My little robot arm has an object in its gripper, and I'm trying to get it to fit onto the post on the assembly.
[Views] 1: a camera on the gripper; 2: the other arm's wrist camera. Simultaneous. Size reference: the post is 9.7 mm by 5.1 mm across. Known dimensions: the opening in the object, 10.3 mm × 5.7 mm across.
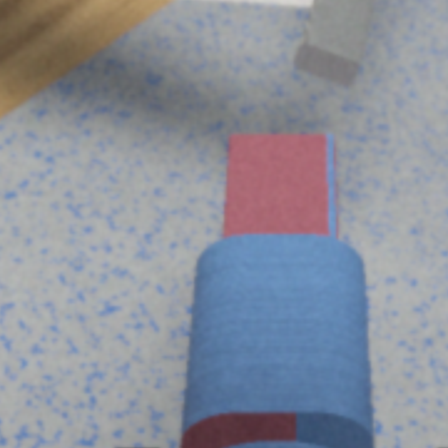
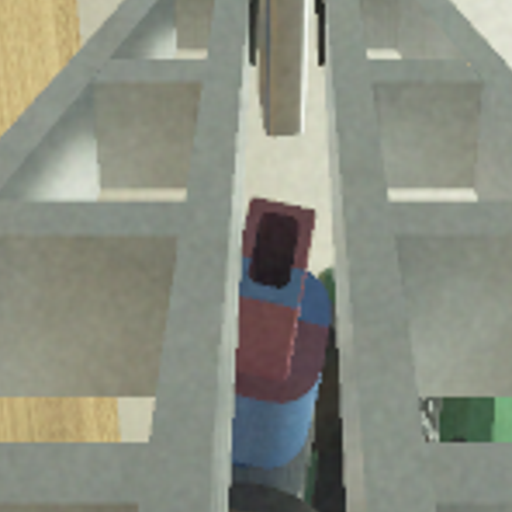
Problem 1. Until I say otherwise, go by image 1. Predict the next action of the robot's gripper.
Swing the object's tail end 11.1° left and 3.1° towards the camera, pivoting on its leading end. Twist it 17.8° clockwise, as seen from its tail end. Move the object 2.3 mm right. Then push it straight on.
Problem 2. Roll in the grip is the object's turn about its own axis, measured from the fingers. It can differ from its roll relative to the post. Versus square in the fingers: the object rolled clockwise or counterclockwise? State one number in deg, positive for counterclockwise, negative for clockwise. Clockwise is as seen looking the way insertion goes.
0.0
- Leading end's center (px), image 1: (282, 158)
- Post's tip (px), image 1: (326, 65)
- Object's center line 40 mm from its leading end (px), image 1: (278, 415)
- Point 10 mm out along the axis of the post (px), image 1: (315, 103)
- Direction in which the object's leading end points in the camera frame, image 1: [0.00, -0.67, 0.75]
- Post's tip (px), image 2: (280, 107)
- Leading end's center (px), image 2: (274, 248)
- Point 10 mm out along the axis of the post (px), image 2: (279, 164)
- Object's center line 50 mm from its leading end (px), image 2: (252, 405)
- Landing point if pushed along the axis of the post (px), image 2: (277, 120)
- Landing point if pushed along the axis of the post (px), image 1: (310, 63)
